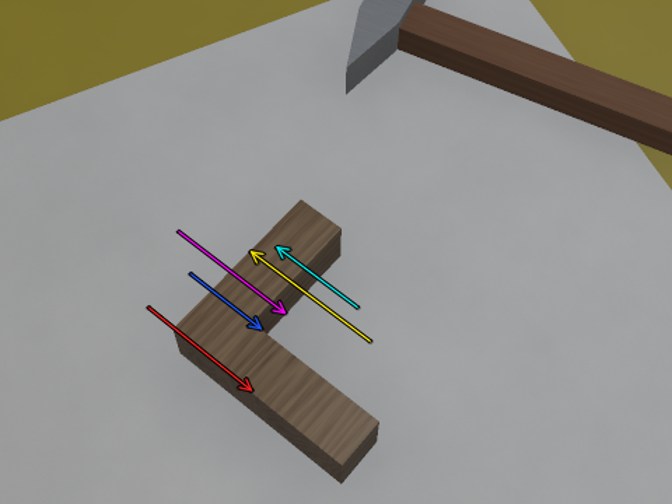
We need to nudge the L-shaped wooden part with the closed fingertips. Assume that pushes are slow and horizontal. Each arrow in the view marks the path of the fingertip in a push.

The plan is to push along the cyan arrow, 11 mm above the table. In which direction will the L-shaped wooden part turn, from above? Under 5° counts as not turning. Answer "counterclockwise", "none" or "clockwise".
counterclockwise
